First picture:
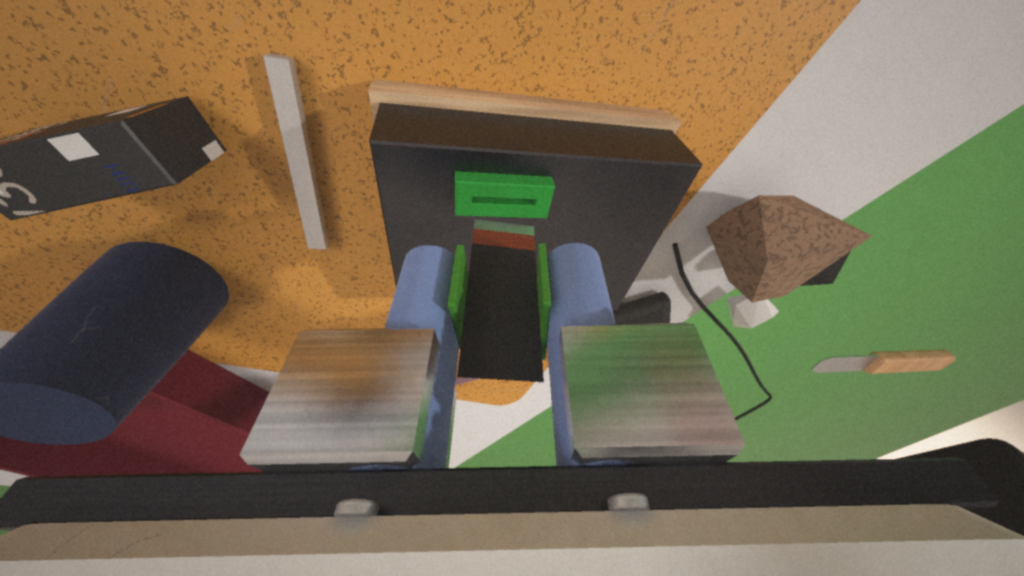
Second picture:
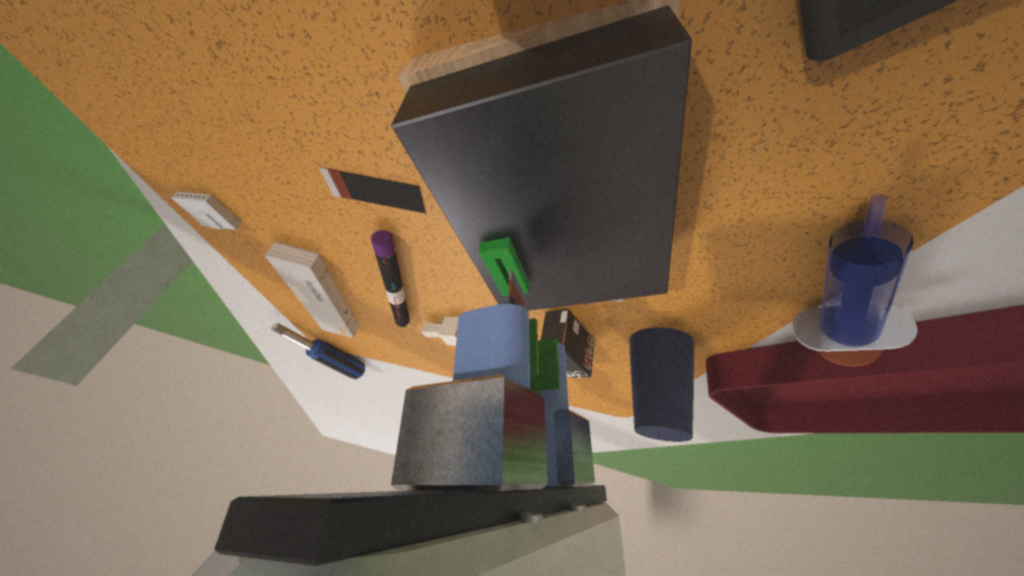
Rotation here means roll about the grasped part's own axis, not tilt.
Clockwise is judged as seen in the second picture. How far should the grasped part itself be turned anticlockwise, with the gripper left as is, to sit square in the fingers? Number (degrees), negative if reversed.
+10.0
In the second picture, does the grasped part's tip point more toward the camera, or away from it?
away
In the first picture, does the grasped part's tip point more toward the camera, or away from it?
away
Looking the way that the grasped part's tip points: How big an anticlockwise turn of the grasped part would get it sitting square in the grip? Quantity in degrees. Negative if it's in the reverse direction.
+10.0
